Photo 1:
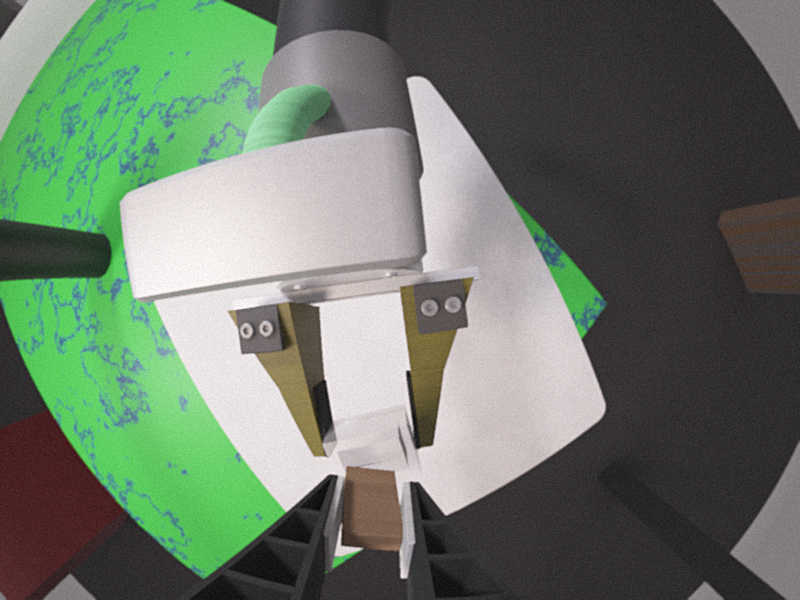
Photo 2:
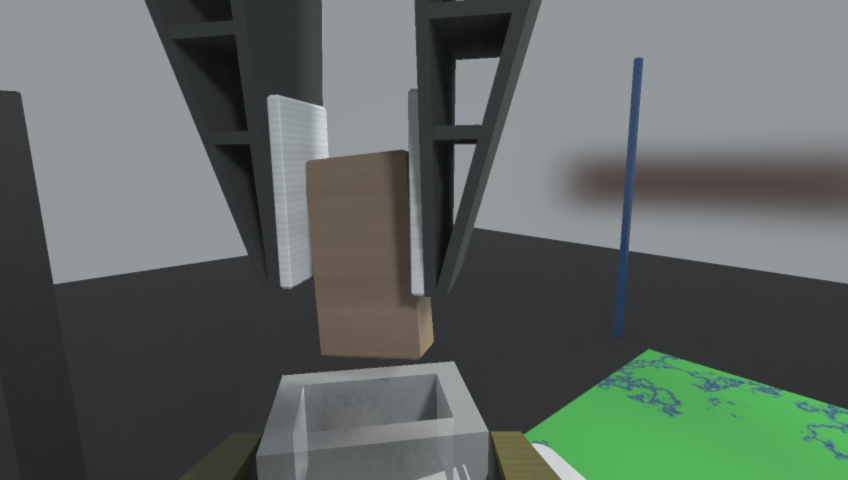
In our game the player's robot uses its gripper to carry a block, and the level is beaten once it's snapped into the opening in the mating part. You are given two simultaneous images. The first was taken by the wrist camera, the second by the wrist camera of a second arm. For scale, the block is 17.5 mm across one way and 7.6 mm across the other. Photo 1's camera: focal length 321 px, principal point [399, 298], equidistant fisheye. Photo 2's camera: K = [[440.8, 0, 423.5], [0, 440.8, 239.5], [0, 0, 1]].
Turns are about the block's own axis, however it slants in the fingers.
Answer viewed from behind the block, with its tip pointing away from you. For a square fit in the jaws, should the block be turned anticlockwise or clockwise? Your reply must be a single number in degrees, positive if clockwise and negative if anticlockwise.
-5

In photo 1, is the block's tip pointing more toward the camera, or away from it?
away
